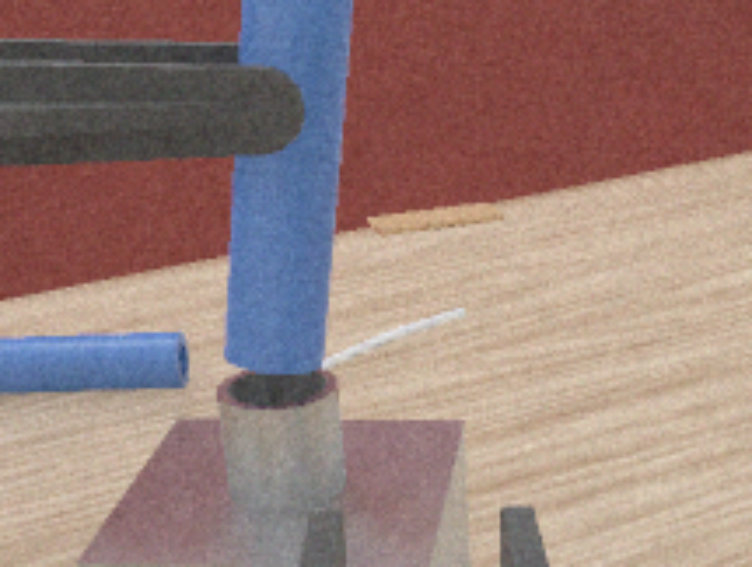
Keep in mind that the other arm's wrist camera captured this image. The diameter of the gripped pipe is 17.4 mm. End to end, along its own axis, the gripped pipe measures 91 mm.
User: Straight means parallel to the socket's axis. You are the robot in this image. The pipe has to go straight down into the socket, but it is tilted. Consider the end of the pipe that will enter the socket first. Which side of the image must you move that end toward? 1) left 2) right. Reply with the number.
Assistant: 2

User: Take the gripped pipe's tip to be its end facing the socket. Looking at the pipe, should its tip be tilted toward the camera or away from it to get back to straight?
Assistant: away
